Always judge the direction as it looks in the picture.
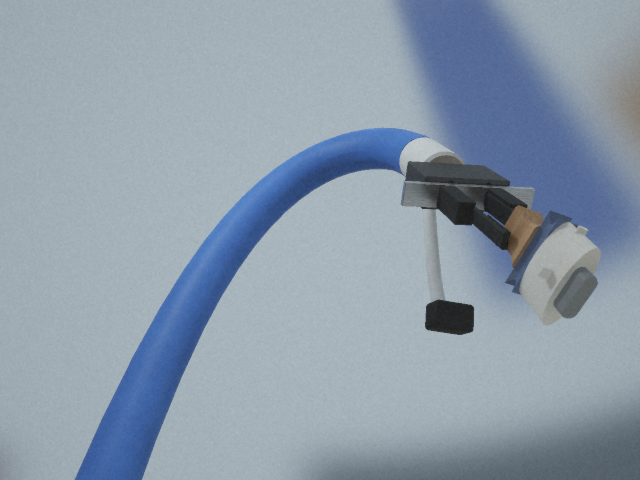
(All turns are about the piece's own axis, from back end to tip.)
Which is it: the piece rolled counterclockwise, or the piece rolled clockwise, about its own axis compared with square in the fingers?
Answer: Clockwise
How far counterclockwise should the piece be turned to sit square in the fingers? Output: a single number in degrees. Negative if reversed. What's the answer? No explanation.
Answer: 16
